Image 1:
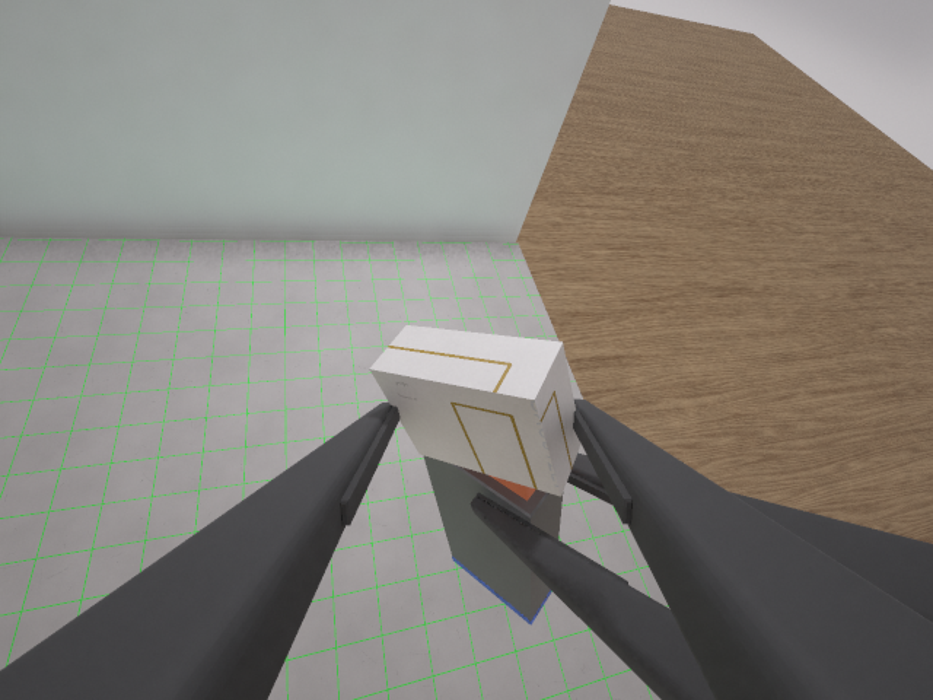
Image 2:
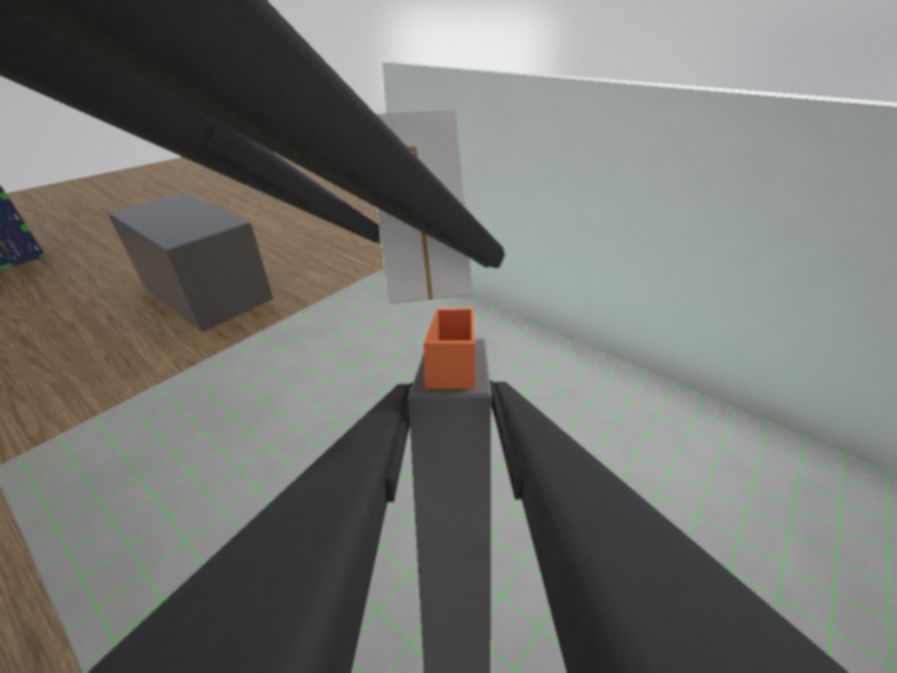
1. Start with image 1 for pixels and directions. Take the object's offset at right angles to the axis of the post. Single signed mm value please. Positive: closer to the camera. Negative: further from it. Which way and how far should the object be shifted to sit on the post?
-10.5
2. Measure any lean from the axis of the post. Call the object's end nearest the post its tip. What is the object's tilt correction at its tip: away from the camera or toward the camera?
The tip needs 3° away from the camera.
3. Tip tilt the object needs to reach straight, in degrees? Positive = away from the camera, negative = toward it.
+3°
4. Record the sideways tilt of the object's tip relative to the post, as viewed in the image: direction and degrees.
Right, 10°
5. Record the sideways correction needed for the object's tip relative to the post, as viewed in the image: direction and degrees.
Left, 10°
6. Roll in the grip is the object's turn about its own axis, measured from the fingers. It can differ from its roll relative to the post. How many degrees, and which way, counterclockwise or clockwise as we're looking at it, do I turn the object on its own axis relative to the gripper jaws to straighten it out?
27 degrees counterclockwise
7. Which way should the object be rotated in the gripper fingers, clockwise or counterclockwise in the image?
Counterclockwise
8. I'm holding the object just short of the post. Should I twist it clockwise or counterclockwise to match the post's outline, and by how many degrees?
Clockwise, 12 degrees.
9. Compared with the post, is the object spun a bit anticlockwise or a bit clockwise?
anticlockwise
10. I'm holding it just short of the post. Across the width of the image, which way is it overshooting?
To the right.
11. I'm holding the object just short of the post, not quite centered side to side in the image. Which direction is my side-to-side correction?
Leftward.
